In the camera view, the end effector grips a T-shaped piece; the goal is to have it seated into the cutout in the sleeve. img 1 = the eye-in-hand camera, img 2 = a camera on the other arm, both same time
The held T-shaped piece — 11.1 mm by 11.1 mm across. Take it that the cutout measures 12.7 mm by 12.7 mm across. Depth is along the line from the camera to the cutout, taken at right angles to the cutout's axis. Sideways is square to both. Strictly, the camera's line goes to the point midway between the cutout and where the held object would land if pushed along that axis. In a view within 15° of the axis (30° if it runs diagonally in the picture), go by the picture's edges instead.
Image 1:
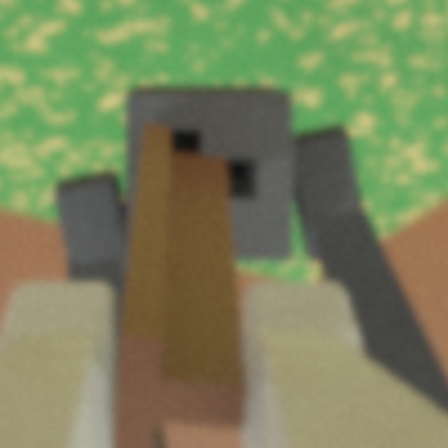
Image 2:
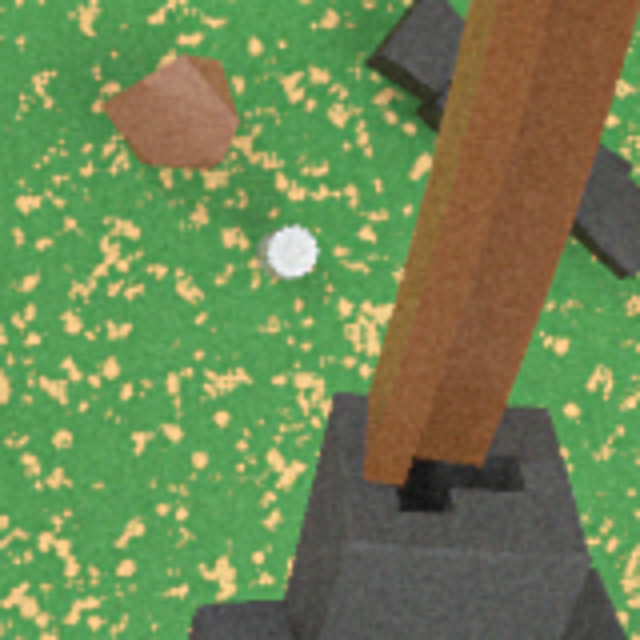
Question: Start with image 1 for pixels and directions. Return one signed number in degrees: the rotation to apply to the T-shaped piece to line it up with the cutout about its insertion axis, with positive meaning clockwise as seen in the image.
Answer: -4.8

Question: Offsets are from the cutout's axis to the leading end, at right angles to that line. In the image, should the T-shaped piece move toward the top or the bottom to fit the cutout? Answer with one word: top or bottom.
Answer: bottom

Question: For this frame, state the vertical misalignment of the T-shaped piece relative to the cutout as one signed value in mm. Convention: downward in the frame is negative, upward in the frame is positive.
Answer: +1.6 mm

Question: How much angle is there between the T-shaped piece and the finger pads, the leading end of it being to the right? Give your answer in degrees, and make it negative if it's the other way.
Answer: 0.2

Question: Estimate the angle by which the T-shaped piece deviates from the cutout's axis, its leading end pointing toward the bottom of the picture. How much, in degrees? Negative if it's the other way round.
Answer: -10.7

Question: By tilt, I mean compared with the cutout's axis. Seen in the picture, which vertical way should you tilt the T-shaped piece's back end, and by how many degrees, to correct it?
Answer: Up, 10.7°
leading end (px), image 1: (182, 167)
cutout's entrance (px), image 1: (209, 178)
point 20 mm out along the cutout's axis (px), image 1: (212, 191)
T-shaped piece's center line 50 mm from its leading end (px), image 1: (181, 293)
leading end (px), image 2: (424, 442)
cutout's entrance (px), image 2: (458, 470)
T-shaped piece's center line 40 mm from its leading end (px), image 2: (536, 88)
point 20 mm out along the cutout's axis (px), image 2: (510, 289)
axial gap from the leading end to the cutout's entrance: 1.8 mm
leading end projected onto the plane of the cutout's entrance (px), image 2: (420, 457)
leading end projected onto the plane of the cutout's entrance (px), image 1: (182, 166)
